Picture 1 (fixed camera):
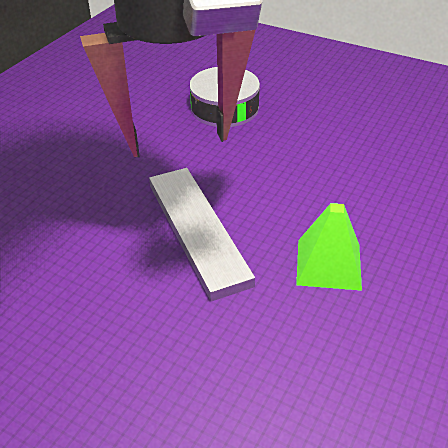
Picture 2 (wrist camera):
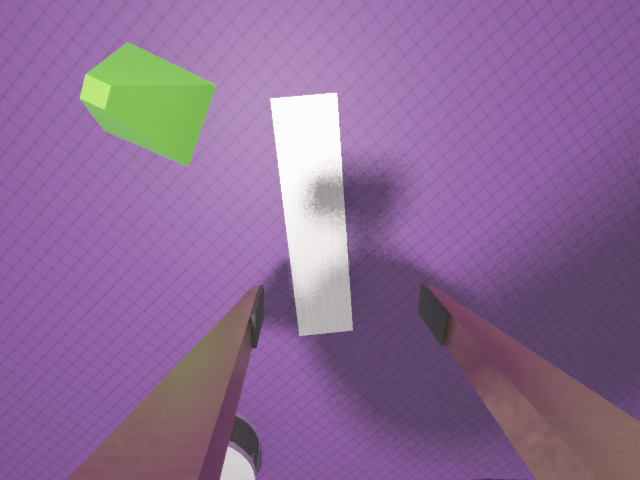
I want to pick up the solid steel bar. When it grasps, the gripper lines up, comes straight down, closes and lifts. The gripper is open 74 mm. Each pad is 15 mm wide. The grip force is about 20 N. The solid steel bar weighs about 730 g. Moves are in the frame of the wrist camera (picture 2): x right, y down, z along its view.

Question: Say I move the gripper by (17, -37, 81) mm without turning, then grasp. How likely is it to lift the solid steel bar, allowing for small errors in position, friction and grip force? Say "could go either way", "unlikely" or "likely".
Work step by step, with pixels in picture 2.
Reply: Open fingertips: (307, 227) and (408, 227)
Their height above the table: 10 mm
Way in: a finger hits the solid steel bar at (305, 237).
Answer: unlikely
